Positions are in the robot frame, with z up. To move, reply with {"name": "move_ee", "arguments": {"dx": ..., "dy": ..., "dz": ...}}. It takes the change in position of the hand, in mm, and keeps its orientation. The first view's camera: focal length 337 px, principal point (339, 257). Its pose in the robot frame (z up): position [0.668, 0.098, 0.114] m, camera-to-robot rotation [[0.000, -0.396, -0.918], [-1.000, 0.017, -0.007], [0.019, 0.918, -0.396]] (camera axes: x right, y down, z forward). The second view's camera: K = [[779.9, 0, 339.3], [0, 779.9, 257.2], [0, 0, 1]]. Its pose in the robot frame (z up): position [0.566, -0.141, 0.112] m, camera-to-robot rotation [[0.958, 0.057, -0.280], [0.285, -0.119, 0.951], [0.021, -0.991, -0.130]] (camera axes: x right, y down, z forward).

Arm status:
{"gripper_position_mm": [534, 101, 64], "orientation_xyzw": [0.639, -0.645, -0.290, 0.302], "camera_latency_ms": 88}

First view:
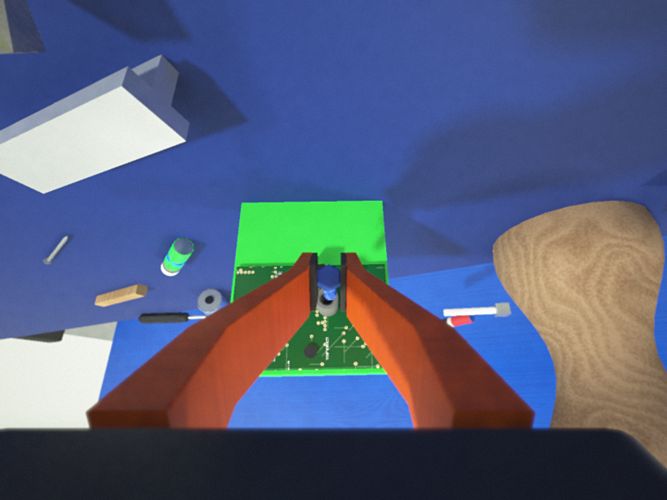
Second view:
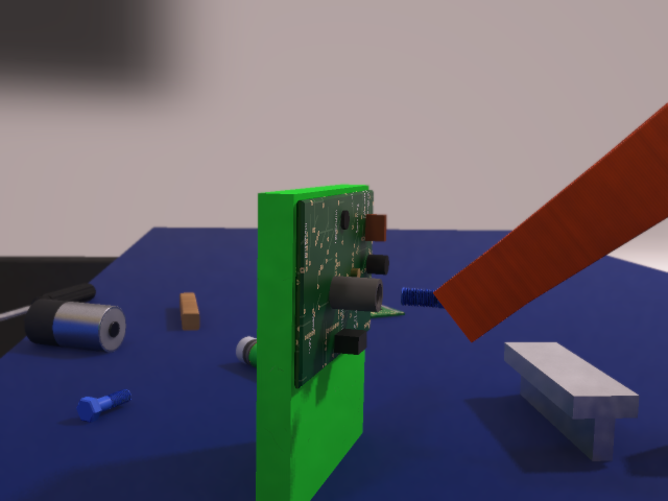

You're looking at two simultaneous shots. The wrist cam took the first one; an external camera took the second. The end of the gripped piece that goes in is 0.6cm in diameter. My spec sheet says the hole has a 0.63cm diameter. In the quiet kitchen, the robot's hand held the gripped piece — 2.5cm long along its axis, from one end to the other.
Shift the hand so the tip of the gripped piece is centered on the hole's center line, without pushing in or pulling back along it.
{"name": "move_ee", "arguments": {"dx": 0, "dy": 2, "dz": -1}}
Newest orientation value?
[0.639, -0.645, -0.290, 0.302]
